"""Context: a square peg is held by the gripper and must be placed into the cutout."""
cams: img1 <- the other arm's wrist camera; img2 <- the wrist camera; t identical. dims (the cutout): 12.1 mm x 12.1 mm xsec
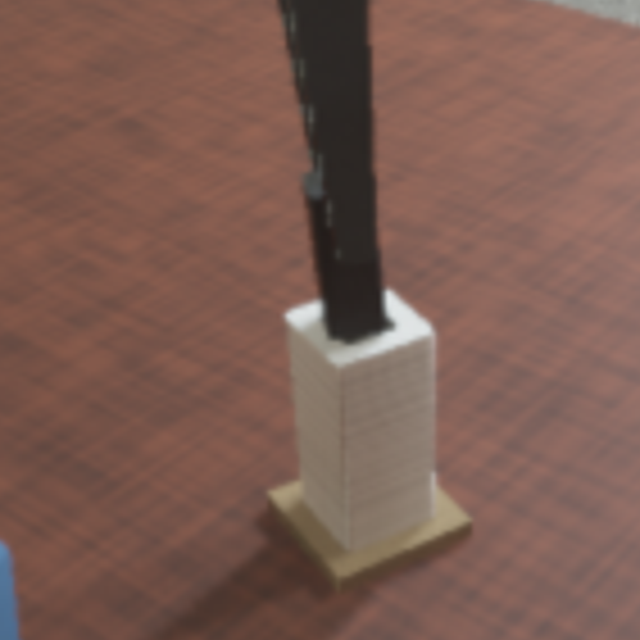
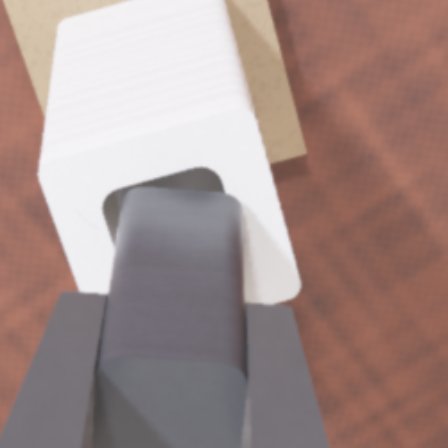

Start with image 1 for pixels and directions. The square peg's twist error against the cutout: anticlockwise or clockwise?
The twist error is clockwise.
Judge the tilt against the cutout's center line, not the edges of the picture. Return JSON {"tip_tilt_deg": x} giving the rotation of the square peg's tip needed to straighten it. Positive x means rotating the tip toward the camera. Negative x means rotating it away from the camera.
{"tip_tilt_deg": -4}
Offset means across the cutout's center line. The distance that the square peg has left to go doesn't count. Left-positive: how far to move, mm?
-0.7 mm
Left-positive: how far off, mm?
0.7 mm
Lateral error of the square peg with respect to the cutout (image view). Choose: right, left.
Left
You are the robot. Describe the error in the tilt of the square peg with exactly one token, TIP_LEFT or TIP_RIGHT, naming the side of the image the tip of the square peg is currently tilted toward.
TIP_RIGHT
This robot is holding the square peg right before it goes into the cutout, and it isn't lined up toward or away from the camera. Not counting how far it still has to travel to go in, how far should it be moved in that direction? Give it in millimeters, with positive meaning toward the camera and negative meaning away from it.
-0.8 mm
